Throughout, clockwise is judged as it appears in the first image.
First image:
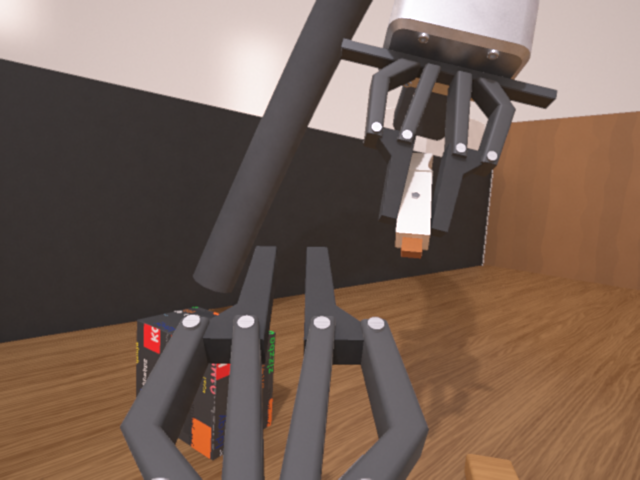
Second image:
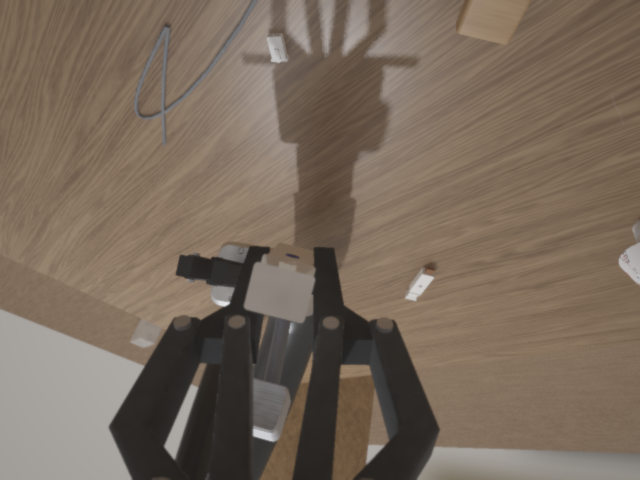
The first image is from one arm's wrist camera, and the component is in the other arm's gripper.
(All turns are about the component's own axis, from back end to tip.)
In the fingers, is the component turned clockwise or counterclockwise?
Counterclockwise

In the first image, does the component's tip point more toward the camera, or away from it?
Toward
